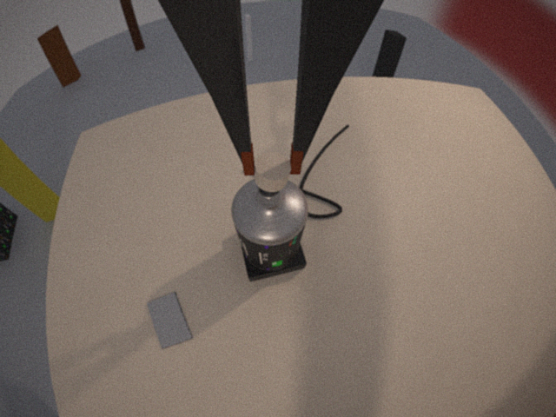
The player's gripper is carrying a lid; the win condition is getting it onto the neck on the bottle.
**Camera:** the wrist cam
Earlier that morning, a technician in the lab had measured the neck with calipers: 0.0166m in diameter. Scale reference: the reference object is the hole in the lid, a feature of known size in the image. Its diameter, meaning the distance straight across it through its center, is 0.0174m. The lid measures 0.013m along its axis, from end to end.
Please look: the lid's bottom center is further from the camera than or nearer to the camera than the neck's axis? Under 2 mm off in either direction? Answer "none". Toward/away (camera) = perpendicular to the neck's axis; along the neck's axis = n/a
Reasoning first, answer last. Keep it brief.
Bottom at [270, 177], neck at [269, 187]
Gap along the axis ≈ 10.8 mm
Pushed straight on, it lands at [271, 187]
Its miss has a component of 0.2 px nearer to the camera
Scale that way ≈ 1.25 px/mm
Offset = 0.2 / 1.25 = 0.2 mm
So: none
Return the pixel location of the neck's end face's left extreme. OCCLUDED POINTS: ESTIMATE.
[256, 187]
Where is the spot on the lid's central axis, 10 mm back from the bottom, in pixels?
[272, 168]
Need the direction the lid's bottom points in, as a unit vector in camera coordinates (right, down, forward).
[-0.12, 0.46, 0.88]
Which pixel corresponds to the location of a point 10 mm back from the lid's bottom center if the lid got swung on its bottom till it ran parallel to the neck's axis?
[270, 168]
